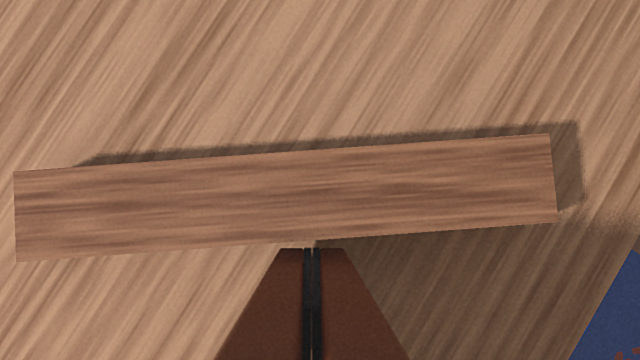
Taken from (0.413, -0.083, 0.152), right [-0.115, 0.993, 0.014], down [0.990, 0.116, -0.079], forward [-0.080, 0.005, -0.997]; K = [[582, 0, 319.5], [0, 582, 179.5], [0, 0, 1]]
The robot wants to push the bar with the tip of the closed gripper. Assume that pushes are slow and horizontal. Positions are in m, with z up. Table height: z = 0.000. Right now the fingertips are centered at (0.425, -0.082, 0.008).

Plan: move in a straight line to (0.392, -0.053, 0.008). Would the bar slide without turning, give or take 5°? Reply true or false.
false

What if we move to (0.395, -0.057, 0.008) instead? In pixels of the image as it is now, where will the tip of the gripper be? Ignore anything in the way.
(423, 165)

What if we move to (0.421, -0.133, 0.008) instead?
(103, 237)

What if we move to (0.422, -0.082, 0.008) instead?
(313, 263)
